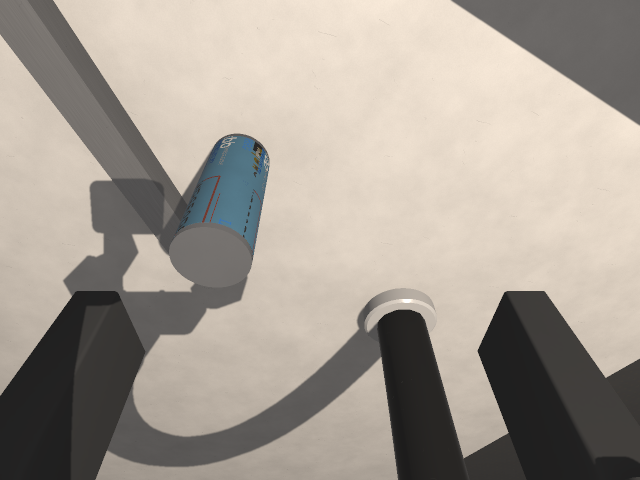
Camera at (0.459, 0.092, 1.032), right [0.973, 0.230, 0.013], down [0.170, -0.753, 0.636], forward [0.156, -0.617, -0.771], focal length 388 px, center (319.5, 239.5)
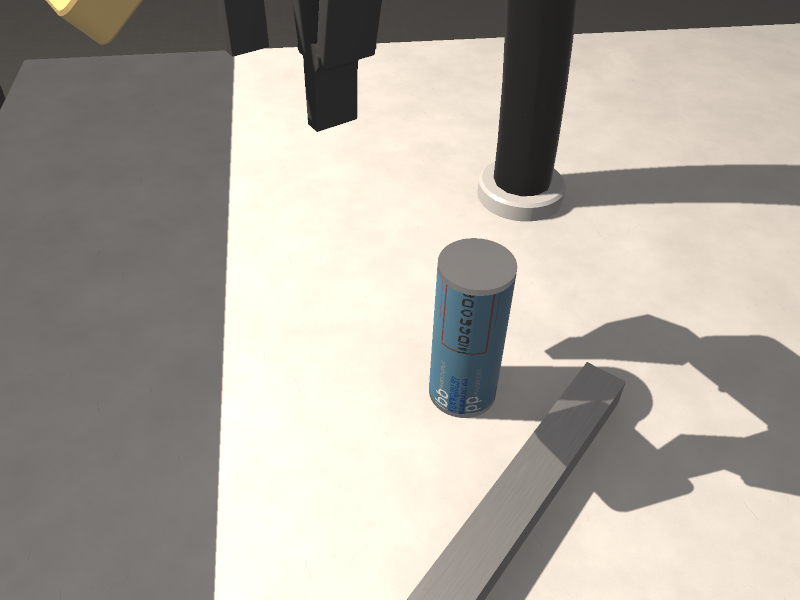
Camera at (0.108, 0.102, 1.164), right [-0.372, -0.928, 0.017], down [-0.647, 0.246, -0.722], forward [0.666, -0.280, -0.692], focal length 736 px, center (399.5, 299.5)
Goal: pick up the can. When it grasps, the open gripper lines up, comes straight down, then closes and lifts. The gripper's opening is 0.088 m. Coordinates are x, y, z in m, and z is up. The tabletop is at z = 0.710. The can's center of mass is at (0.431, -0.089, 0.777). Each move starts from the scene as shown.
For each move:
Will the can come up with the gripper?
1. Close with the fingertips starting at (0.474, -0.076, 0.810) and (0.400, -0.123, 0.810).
Yes
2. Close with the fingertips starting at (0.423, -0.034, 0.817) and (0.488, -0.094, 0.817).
No
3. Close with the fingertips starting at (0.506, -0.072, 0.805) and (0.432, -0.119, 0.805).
No
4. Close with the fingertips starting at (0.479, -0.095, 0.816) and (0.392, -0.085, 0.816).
Yes
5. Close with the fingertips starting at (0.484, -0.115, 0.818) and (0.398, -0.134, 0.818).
No
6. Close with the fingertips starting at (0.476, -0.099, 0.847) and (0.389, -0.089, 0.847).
No
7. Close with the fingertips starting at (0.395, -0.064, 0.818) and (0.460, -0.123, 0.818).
Yes
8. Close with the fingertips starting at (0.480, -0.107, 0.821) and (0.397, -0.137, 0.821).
No
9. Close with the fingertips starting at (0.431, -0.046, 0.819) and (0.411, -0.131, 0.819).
Yes
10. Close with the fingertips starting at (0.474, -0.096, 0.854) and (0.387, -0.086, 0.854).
No
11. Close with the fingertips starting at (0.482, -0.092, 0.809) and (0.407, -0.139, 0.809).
No
